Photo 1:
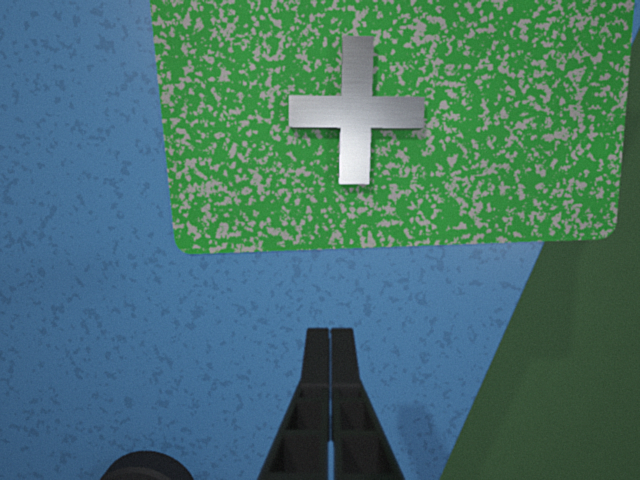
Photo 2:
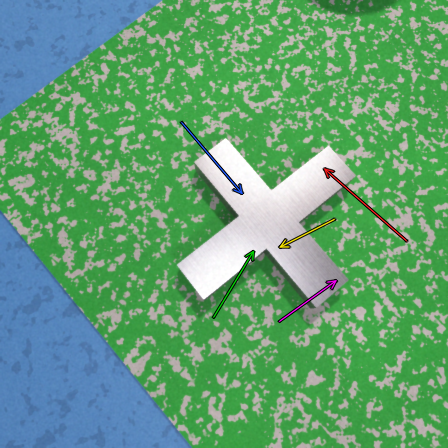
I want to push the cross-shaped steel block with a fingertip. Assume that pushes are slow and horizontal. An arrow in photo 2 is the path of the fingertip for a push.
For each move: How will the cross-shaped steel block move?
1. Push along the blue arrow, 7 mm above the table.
It slides along with almost no turn.
